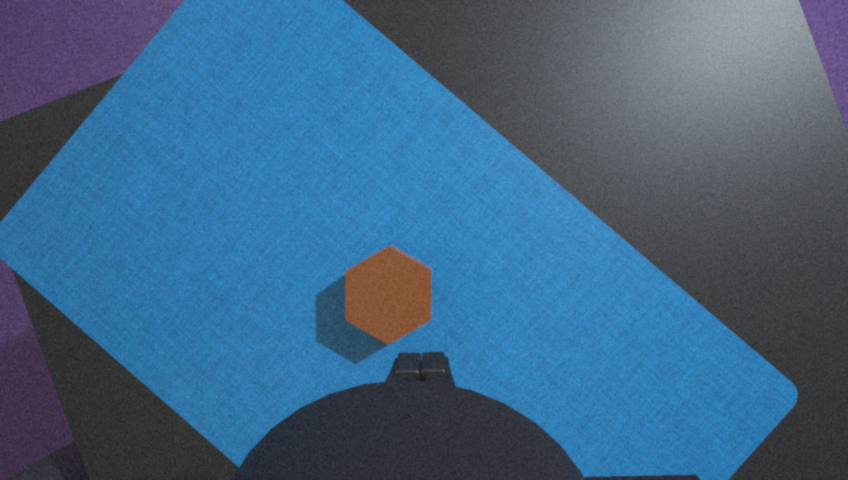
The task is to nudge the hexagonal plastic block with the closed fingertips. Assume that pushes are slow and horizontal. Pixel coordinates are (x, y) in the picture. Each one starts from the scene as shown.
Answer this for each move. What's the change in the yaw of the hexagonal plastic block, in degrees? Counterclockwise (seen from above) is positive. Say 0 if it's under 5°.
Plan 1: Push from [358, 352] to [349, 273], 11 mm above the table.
-43
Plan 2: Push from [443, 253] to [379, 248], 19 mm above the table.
21
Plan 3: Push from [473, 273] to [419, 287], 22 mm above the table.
0
